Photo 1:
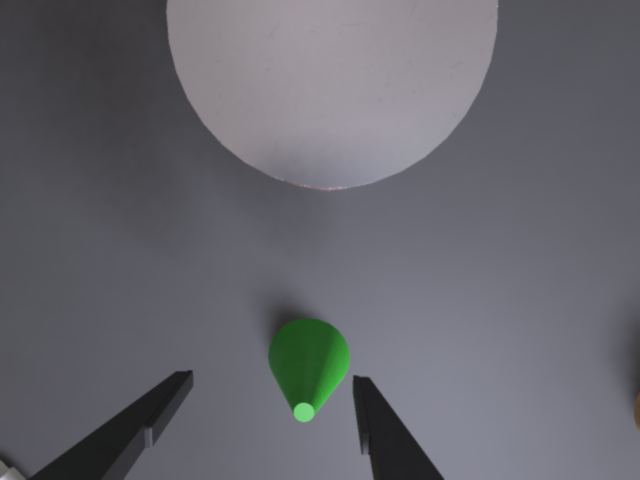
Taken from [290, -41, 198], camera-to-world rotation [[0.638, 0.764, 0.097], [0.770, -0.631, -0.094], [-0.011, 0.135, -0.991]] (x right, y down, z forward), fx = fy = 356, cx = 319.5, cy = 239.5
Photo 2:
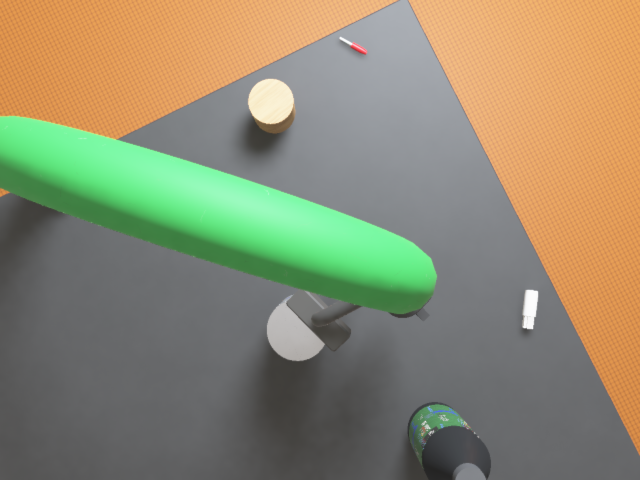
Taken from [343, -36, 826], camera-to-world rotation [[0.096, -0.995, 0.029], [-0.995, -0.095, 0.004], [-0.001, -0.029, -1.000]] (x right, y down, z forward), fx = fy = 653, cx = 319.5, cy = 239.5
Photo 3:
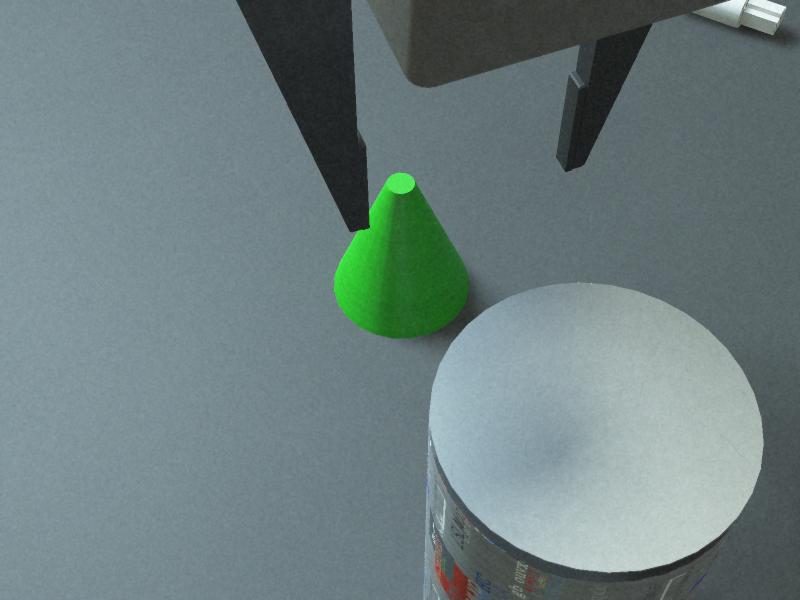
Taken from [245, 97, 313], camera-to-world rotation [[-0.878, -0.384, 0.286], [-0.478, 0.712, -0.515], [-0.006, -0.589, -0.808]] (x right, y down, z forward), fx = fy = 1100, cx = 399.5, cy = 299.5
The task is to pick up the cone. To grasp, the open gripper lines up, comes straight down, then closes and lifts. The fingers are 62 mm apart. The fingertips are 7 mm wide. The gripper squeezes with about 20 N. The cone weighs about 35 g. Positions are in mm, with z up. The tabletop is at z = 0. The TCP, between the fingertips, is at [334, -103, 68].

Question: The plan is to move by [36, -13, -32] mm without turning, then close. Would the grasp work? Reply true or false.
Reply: false

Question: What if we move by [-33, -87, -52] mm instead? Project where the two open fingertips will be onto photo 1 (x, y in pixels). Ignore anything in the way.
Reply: [70, 379] and [183, 383]

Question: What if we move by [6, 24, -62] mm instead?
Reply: [272, 303] and [383, 306]
